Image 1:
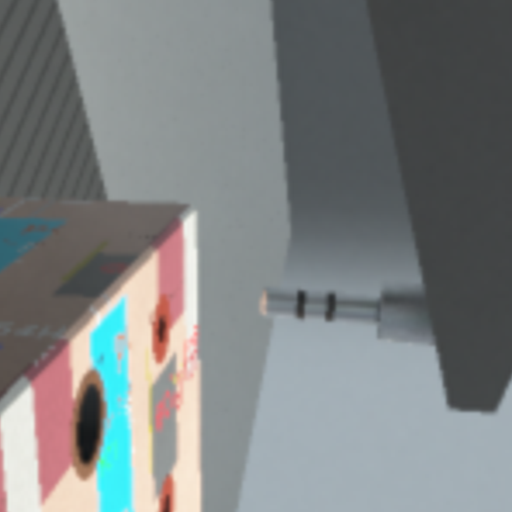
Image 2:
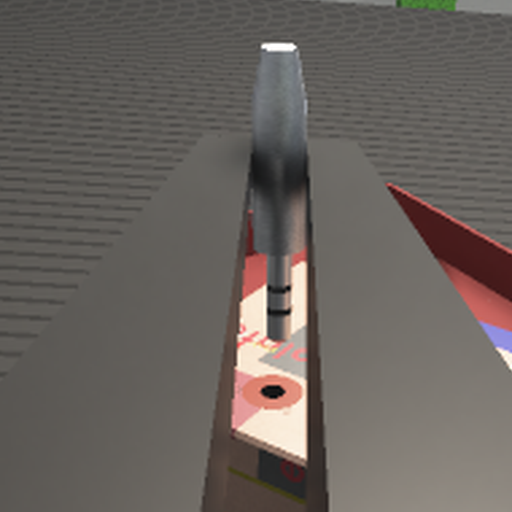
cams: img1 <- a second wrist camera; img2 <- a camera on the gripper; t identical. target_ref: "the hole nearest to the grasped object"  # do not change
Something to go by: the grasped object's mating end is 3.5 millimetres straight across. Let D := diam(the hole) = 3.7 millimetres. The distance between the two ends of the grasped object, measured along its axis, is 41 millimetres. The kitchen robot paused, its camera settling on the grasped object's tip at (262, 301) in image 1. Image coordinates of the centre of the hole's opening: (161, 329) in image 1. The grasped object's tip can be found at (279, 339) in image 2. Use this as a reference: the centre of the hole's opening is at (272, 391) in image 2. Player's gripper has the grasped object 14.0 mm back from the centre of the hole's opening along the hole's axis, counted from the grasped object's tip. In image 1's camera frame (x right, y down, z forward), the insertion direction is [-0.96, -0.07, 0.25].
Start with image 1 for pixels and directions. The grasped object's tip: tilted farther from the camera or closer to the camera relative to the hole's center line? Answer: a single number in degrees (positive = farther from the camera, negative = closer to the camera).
-5
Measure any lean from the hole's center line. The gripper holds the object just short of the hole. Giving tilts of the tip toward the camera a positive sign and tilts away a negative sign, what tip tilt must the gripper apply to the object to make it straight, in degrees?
-5°
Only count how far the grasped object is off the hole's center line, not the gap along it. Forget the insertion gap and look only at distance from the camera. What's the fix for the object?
Move it away from the camera.
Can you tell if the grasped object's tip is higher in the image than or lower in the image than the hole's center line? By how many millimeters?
higher, 4.2 mm
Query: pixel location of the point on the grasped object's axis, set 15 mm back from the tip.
(388, 311)
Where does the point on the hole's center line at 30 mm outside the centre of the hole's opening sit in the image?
(397, 344)
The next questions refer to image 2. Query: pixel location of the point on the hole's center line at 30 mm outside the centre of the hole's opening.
(280, 212)
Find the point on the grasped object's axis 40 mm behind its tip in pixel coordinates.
(279, 58)
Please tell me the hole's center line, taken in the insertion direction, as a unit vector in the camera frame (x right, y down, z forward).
[-0.08, 0.92, 0.38]
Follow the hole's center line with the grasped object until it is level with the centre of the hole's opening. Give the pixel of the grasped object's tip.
(275, 422)
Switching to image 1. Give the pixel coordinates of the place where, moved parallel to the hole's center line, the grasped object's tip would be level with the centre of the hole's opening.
(150, 295)
